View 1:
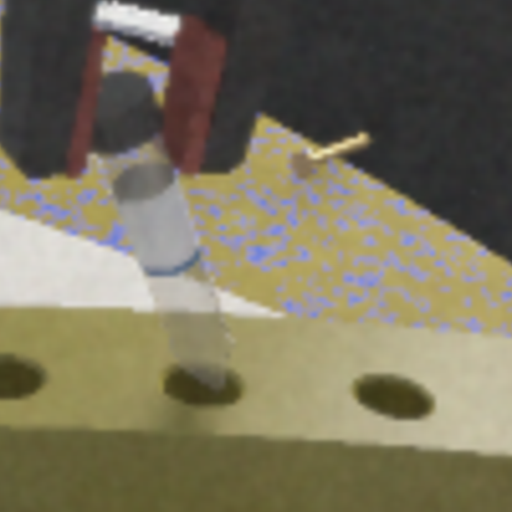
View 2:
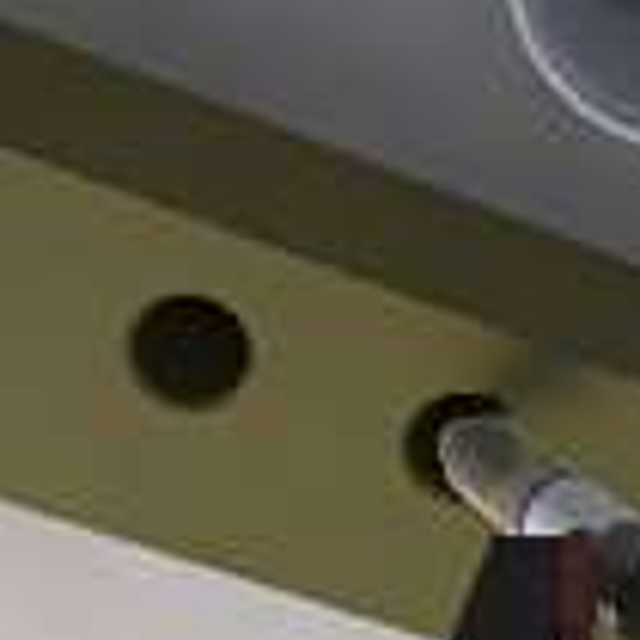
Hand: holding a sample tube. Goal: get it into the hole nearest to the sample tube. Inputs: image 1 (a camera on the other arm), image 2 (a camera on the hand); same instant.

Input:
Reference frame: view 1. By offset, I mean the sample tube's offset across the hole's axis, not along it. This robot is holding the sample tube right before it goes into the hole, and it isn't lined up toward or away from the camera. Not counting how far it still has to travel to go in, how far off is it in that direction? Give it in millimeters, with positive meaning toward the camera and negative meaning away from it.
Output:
+1.2 mm
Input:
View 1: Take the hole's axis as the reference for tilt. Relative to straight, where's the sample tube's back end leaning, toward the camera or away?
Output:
It's leaning toward the camera.
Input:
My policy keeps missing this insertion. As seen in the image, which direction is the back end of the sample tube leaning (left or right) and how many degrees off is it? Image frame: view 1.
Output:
Left, 18 degrees
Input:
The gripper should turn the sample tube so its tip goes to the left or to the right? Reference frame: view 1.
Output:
So the tip goes to the left.
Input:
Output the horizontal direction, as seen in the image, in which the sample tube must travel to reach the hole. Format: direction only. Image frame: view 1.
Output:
left
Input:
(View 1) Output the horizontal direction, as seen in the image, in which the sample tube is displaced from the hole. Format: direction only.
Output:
right
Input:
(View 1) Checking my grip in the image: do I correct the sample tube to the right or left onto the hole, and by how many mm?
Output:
Left, 1.9 mm
